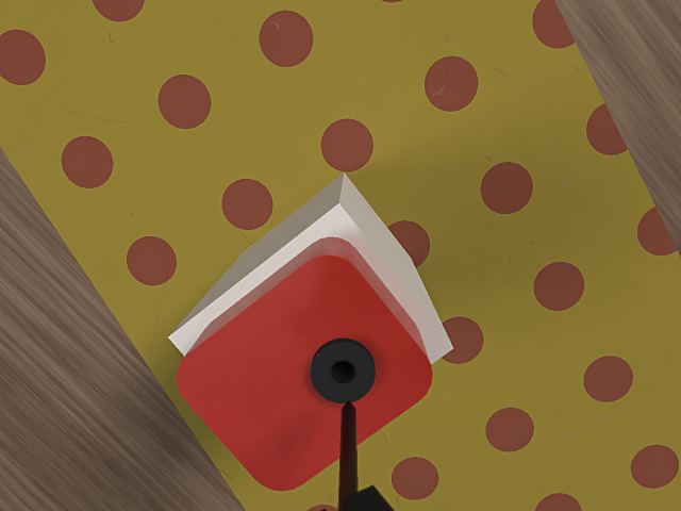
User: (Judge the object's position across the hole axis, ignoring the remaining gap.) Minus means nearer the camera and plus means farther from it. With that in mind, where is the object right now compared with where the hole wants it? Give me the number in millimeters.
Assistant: +1 mm
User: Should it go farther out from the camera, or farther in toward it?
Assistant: Farther in toward the camera, 1 mm.
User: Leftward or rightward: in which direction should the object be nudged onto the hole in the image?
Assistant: Leftward
